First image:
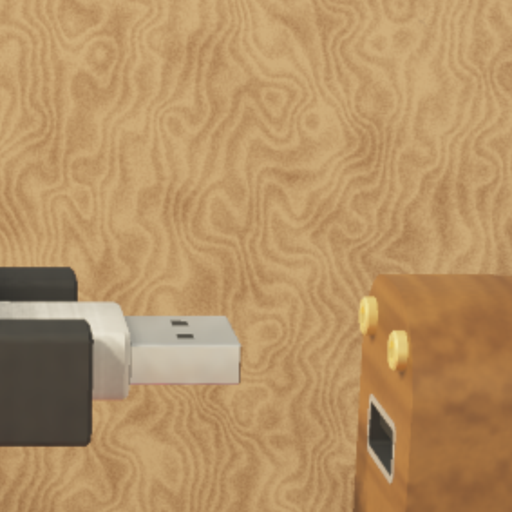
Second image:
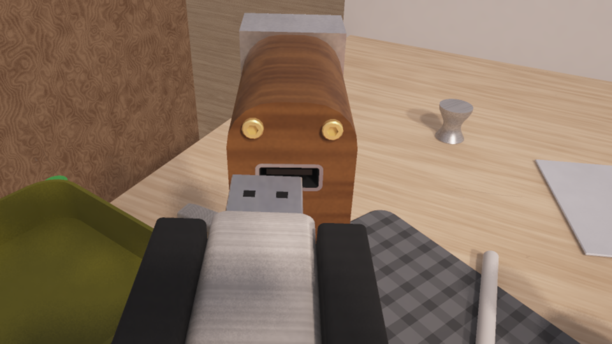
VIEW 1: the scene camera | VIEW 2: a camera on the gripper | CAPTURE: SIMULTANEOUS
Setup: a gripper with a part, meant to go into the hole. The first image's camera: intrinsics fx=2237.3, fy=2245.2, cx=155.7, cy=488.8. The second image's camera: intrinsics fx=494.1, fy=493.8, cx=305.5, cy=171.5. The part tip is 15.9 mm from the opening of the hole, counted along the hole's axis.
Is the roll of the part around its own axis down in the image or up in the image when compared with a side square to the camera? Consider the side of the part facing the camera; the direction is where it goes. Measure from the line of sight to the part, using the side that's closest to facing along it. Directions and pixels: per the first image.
Down
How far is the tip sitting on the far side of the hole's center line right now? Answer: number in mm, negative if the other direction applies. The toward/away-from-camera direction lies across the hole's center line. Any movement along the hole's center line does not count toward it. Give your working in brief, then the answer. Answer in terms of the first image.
The first image: tip at (233, 349), hole at (381, 438)
The second image: tip at (266, 185), hole at (289, 177)
Let g be the gap along the axis, d the offset away from the first image's camera, and s the offset downward in the first image
s ≈ -9.6 mm
In the first image it looks 15.9 mm out along the axis: 0.98 g + 0.21 d = 15.9
In the second image it looks -3.8 mm across the axis (right is positive): -0.97 d + 0.26 s = -3.8
Solving: g = 15.9 mm, d = 1.3 mm
=> 1.3
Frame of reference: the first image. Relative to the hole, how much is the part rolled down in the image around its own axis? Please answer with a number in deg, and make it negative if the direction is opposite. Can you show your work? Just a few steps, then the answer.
Across its tip, its midline runs from (232, 369) to (234, 329)
Matched to the hole, that would run from (233, 370) to (234, 329)
So it's rolled about 2° down in the image
=> 2
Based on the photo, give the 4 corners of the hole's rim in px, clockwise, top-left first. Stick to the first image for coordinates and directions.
(371, 399), (394, 431), (391, 477), (368, 444)
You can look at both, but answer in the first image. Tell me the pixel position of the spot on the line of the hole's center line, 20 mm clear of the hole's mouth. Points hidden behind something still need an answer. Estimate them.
(198, 438)
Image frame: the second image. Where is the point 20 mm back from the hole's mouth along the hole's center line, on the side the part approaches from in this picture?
(288, 240)
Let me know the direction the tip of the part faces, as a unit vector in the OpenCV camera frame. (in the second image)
[-0.02, -0.54, 0.84]
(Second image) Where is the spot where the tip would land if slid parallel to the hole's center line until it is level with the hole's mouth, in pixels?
(270, 140)
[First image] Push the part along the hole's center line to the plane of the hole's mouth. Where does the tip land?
(378, 349)
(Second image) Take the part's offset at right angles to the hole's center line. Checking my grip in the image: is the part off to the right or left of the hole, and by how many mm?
Left, 4.2 mm
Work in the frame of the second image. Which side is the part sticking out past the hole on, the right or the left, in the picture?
left
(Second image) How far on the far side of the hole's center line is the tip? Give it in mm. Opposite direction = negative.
-8.7
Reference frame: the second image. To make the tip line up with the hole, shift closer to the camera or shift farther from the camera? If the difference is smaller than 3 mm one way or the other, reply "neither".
Farther
